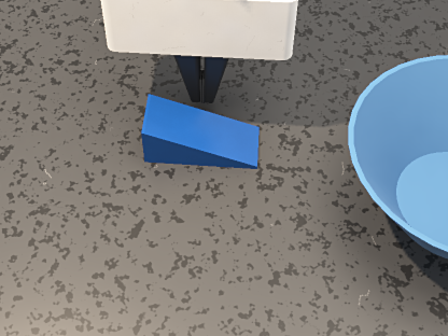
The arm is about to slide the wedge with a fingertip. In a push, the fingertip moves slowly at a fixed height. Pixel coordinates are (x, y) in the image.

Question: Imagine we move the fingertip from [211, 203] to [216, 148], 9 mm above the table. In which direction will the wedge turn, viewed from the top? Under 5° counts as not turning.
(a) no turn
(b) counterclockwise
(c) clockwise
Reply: b
